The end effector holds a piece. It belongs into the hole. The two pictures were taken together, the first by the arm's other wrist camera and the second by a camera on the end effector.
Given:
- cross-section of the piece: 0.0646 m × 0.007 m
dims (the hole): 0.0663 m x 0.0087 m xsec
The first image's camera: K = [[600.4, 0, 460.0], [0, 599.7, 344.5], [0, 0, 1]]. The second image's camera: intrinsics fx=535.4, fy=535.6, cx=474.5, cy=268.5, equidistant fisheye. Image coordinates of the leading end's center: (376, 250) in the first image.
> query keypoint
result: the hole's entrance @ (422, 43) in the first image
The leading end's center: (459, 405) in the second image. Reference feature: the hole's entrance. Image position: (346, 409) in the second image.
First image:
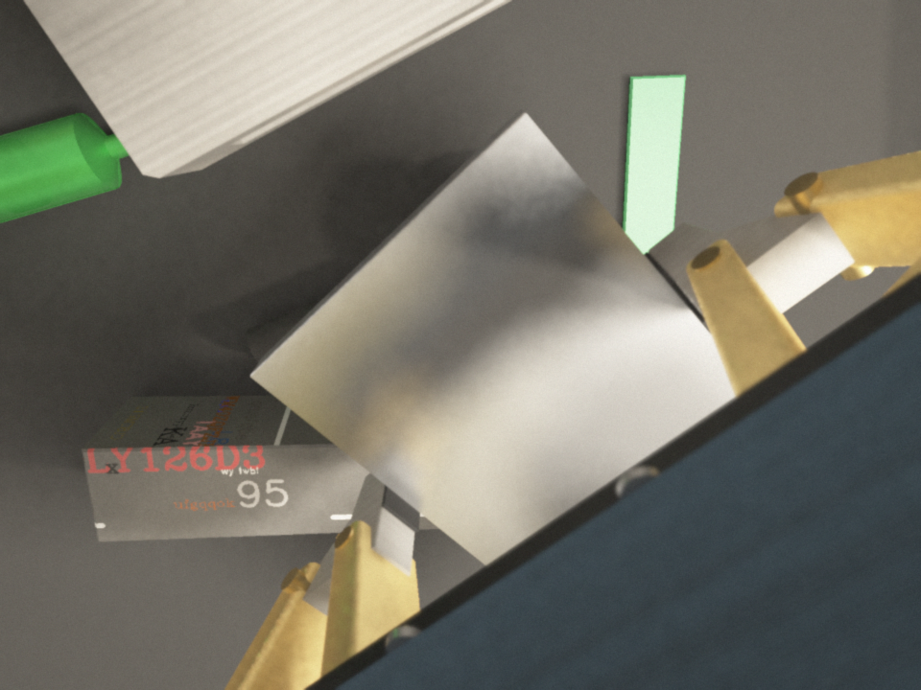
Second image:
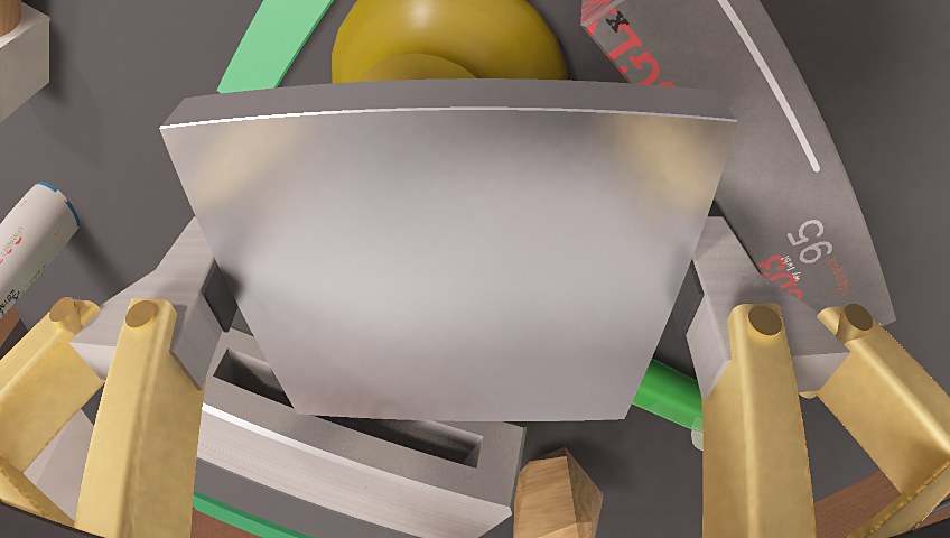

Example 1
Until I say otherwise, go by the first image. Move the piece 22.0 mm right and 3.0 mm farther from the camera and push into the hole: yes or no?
No. Tilt the piece's rear end 17 deg left, pivoting on its leading end. Twist it 10 deg clockwise, as seen from its rear end. Then make that move, and push it straight in.
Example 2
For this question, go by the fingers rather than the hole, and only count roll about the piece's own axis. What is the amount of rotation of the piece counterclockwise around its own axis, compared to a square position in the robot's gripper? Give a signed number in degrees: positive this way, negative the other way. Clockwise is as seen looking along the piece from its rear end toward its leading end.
0
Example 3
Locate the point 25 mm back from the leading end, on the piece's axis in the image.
(477, 348)
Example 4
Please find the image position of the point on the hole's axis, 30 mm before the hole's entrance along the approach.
(503, 215)
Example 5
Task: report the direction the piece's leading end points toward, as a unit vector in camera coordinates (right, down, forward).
[-0.68, -0.66, -0.32]
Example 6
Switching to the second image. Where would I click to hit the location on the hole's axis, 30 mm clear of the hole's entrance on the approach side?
(358, 345)
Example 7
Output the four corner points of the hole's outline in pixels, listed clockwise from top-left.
(227, 347), (483, 436), (476, 468), (212, 376)
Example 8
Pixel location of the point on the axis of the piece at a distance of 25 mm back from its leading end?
(453, 329)
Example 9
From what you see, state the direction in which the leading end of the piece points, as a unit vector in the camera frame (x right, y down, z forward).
[0.01, 0.69, 0.73]
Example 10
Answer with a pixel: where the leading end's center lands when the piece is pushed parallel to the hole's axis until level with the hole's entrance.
(433, 448)
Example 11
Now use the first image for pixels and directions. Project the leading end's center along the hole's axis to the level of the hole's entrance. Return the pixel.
(296, 109)
